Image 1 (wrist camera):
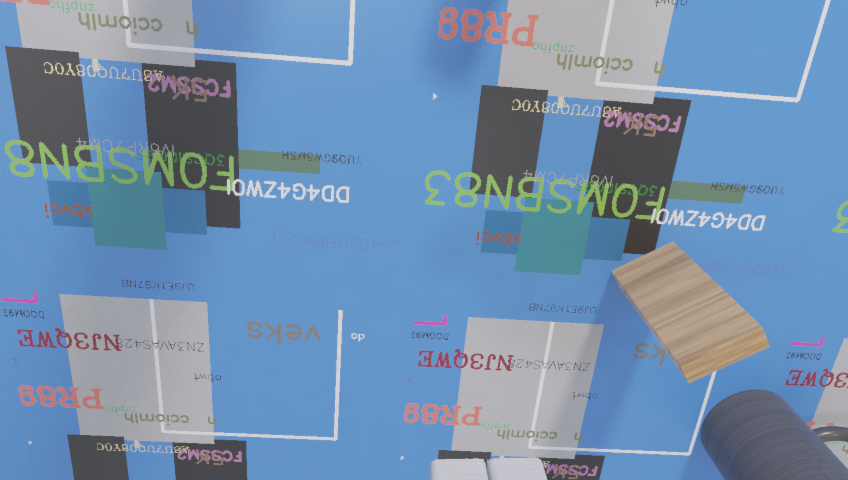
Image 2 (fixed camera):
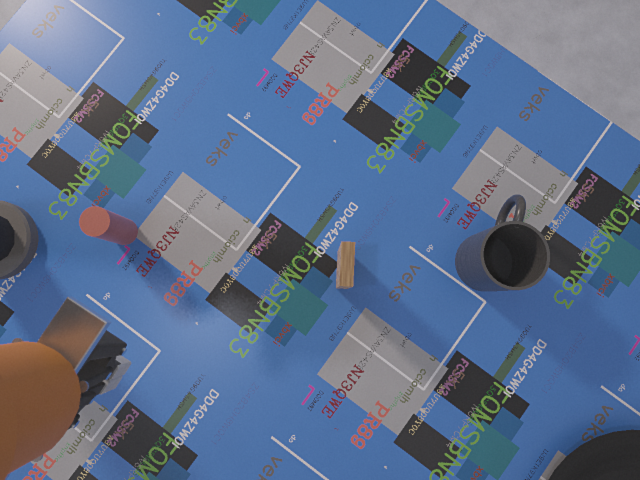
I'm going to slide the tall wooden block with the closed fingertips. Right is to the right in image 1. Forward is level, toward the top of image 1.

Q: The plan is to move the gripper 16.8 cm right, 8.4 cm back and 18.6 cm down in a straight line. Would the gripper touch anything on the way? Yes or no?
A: Yes
